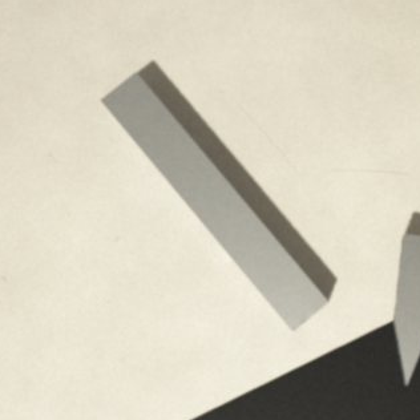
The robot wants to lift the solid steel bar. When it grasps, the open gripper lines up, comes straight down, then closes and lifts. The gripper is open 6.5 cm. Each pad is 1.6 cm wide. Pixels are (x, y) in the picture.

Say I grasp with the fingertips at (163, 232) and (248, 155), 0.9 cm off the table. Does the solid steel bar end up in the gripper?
Yes
